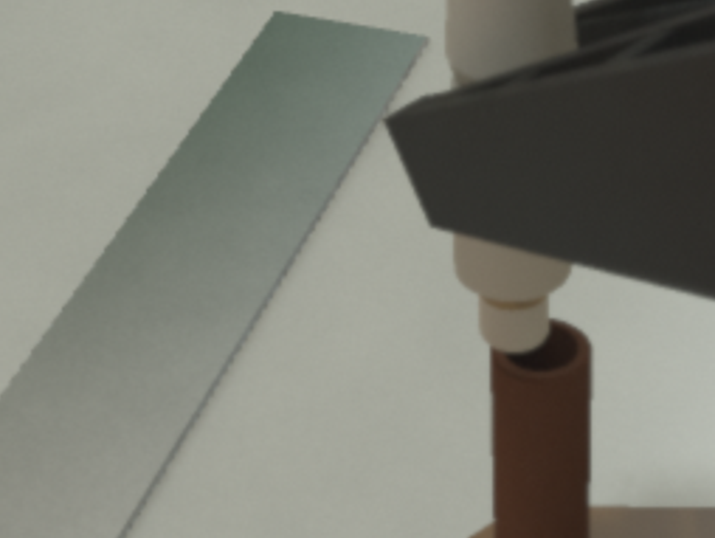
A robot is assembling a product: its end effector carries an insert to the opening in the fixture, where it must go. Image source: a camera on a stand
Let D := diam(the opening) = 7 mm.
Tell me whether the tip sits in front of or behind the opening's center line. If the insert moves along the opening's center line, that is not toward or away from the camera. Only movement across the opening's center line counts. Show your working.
Tip at (514, 330), opening at (541, 347)
Gap along the axis ≈ 3.9 mm
Pushed straight in, it lands at (514, 363)
Its miss has a component of 16.4 px toward the viewer
Scale that way ≈ 7.0 px/mm
Offset = 16.4 / 7.0 = 2.3 mm
So: in front
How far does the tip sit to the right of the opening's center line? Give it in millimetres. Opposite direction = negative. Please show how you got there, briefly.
Tip at (514, 330), opening at (541, 347)
Gap along the axis ≈ 3.9 mm
Pushed straight in, it lands at (514, 363)
Its miss has a component of 26.7 px to the left
Scale that way ≈ 10.84 px/mm
Offset = 26.7 / 10.84 = 2.5 mm
So: -2.5
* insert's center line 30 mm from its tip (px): (510, 47)
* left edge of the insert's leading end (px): (479, 330)
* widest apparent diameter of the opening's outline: 75 px
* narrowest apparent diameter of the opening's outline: 48 px
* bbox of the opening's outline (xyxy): [503, 323, 578, 371]
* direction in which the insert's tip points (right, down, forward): [-0.01, 0.73, 0.69]
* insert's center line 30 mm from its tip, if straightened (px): (510, 47)
